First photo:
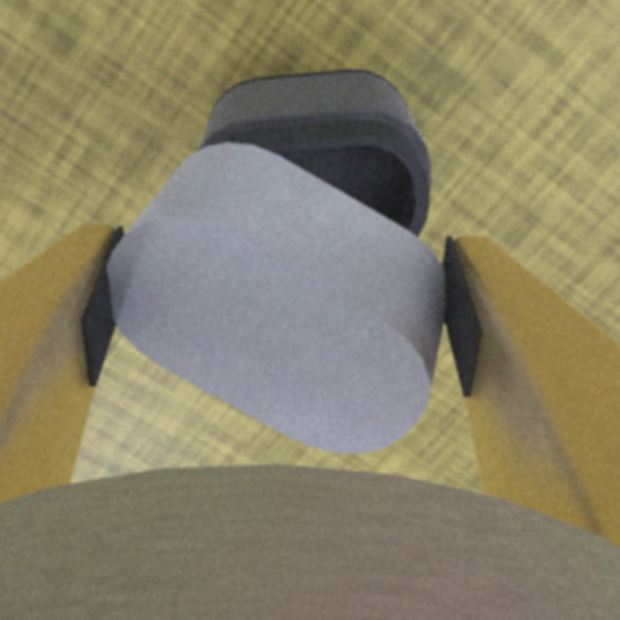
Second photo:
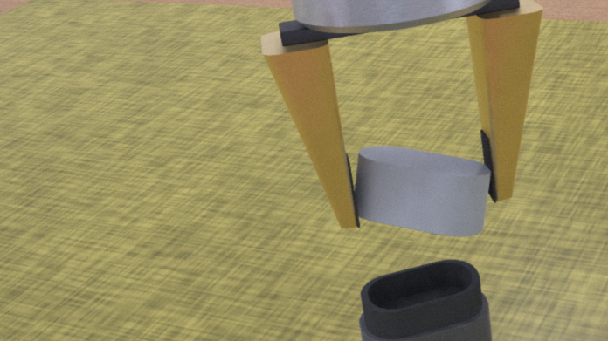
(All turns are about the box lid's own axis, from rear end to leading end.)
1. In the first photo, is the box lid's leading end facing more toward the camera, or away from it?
away

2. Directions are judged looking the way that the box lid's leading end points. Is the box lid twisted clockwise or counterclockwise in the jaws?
clockwise

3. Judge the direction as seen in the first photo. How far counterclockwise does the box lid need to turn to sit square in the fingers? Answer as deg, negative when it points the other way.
+24

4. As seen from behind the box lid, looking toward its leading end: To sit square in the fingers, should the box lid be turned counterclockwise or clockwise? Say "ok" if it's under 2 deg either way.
counterclockwise

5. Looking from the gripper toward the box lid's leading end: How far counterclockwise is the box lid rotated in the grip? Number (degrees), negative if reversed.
-24
